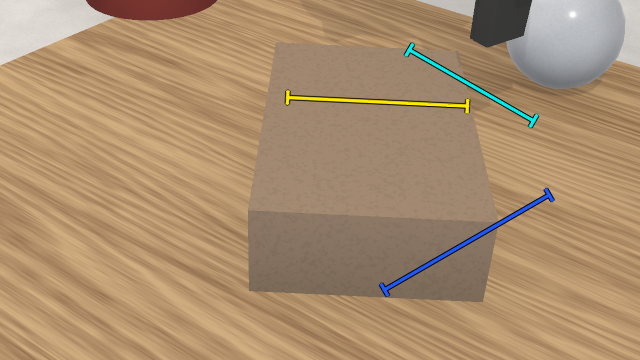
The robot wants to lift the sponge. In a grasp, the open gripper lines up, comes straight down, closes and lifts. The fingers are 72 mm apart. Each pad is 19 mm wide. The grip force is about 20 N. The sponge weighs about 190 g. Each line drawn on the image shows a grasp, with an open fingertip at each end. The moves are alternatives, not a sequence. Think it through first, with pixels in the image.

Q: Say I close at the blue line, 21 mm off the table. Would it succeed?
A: Open fingertips: (384, 289) and (549, 194)
Way in: clear.
The fingers overlap it by 10 mm from their tips.
They meet a corner or a slope.
That's too steep for friction to hold.
Answer: No.

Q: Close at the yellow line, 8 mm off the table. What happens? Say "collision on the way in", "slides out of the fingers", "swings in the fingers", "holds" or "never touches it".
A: Open fingertips: (287, 97) and (467, 106)
Way in: a finger hits the sponge at (284, 57).
Answer: collision on the way in
